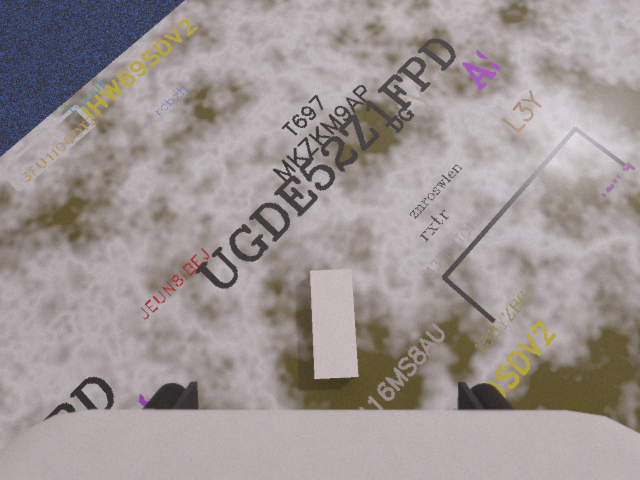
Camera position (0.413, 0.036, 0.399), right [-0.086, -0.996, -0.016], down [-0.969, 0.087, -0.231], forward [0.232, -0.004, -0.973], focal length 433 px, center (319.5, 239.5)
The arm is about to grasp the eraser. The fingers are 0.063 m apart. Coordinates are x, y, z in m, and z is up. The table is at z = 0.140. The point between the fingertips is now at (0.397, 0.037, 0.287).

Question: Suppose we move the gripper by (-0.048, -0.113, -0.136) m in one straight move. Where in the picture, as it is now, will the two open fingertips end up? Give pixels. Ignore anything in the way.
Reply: (488, 448) and (609, 448)

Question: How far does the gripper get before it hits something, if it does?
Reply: All the way
